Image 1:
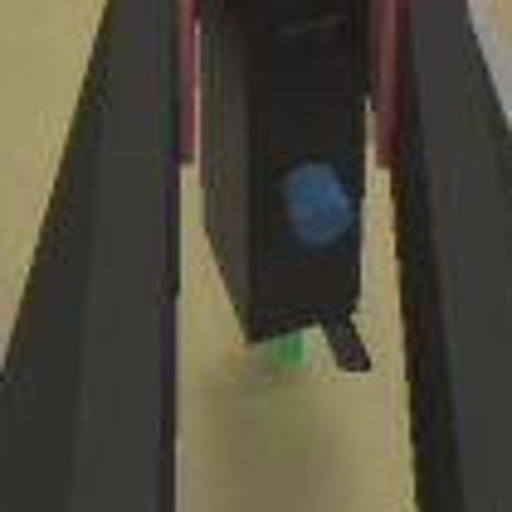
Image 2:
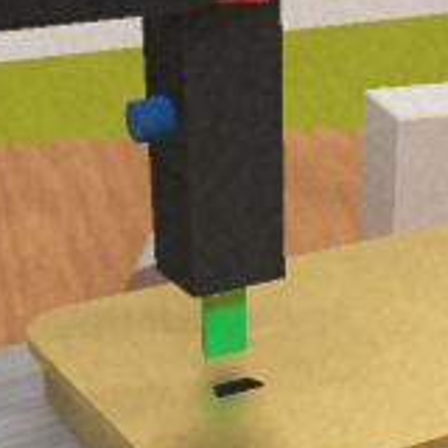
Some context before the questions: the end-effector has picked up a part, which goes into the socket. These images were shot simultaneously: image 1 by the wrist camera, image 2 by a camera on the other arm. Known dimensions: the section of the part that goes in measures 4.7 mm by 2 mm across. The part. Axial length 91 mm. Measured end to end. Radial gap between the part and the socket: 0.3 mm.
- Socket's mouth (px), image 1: [344, 341]
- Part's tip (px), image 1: [278, 335]
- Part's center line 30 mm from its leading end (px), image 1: [280, 69]
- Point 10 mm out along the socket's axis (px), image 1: [351, 258]
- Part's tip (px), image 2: [222, 351]
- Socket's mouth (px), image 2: [236, 386]
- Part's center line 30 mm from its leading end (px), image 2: [212, 50]
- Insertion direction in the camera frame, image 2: [-0.03, 0.86, 0.52]
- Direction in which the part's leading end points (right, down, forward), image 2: [-0.01, 0.87, 0.50]
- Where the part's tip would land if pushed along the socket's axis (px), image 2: [222, 363]
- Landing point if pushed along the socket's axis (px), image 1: [277, 346]
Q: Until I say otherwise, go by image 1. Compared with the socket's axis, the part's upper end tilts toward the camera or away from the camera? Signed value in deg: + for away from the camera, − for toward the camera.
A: -1
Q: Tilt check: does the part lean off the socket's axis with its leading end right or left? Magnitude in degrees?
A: Right, 1 degree
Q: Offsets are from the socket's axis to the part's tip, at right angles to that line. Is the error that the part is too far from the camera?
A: No
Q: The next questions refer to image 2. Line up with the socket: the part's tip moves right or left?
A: Right
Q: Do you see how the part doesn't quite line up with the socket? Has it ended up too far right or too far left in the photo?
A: It's ended up too far left.
